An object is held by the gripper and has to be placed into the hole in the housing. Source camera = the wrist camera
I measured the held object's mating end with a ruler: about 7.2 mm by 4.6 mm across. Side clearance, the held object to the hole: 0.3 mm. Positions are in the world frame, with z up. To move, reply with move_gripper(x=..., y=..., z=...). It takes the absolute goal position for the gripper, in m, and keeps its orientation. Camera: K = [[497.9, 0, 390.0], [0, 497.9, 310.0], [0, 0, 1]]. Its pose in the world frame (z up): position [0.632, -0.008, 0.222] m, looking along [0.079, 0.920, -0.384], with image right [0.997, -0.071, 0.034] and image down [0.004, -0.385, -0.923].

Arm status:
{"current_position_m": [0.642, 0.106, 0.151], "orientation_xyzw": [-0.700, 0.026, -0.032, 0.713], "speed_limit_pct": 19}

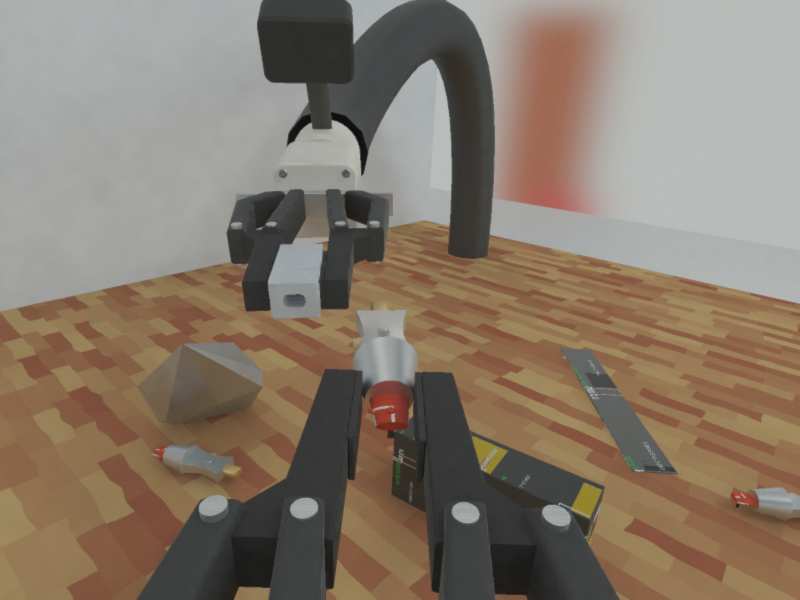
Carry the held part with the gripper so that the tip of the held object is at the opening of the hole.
move_gripper(x=0.612, y=0.107, z=0.153)
